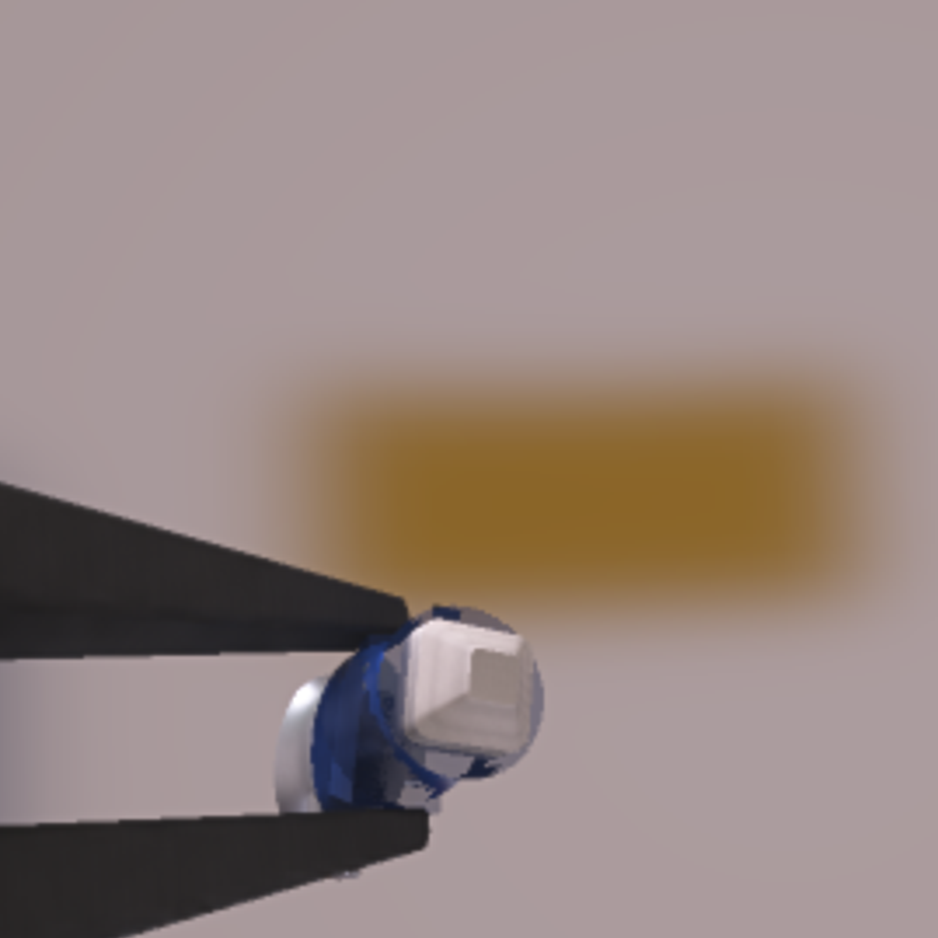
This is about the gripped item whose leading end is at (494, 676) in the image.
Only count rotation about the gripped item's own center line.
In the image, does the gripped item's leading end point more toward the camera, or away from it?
Toward

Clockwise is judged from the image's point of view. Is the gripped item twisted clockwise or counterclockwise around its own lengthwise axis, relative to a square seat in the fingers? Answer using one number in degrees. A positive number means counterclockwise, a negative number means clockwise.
-10.4
